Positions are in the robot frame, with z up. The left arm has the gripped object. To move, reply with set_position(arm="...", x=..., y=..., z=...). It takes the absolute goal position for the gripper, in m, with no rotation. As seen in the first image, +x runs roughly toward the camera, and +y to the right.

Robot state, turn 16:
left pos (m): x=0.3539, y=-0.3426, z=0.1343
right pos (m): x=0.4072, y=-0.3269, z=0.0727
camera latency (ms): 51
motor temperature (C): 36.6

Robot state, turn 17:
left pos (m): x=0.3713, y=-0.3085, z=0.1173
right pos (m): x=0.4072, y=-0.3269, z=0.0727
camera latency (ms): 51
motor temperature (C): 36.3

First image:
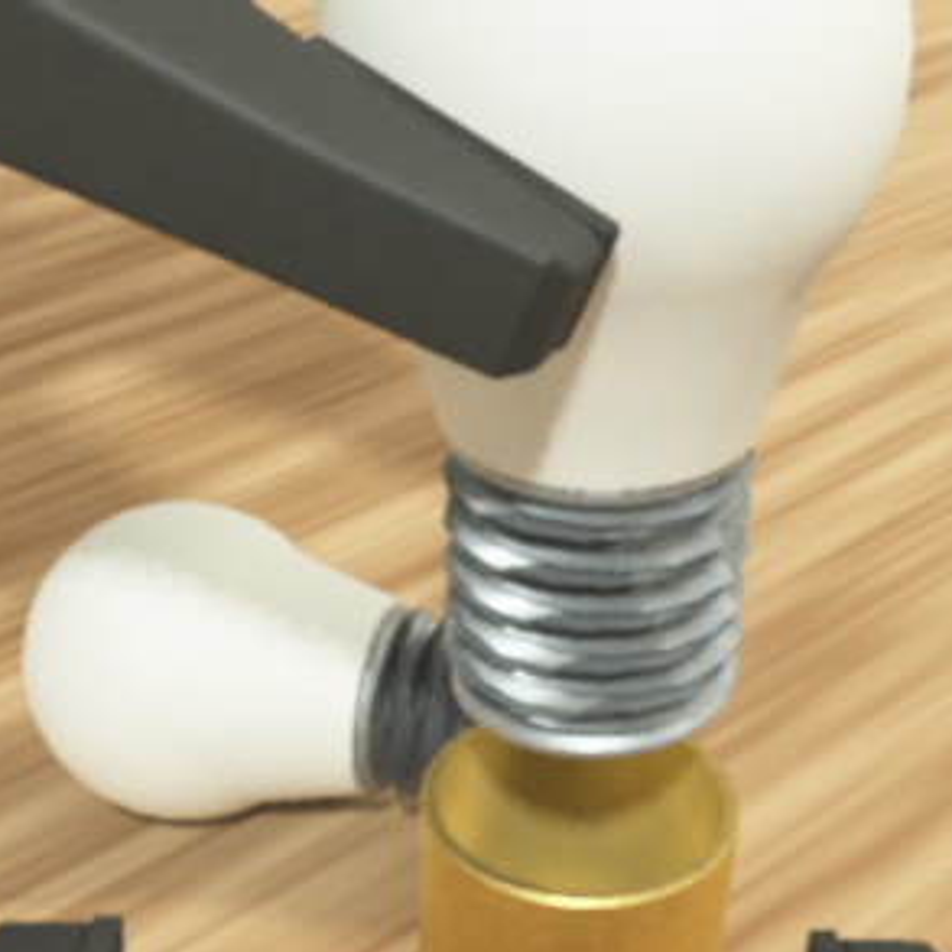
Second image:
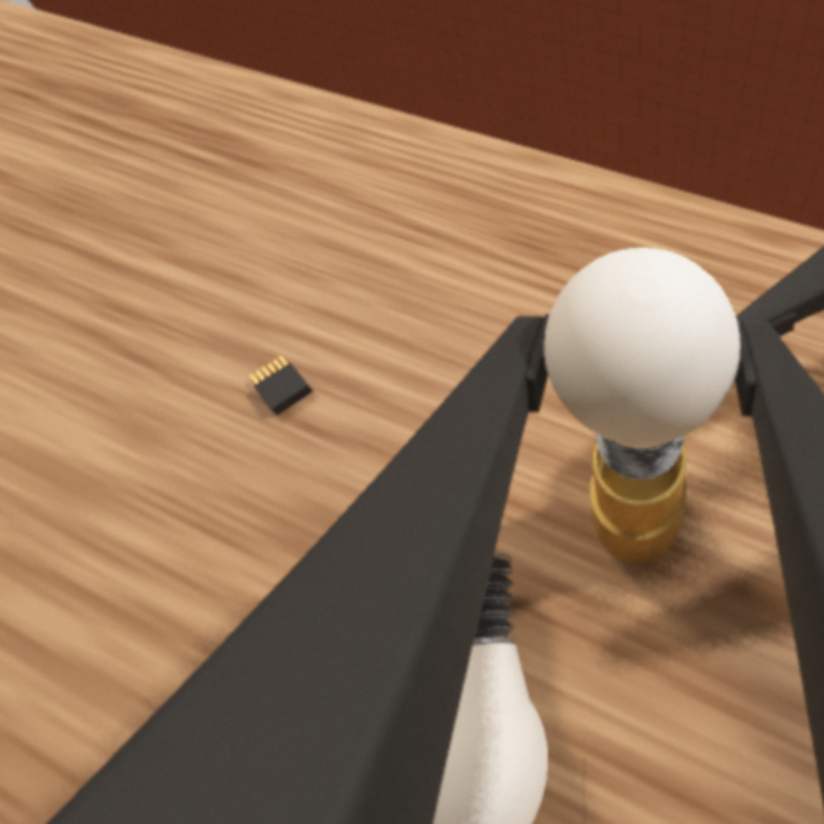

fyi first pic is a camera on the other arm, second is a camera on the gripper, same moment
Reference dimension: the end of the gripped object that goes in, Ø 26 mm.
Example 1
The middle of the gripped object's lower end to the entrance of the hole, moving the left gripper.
set_position(arm="left", x=0.3712, y=-0.3086, z=0.1040)

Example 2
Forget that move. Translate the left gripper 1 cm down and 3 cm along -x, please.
set_position(arm="left", x=0.3413, y=-0.3085, z=0.1073)
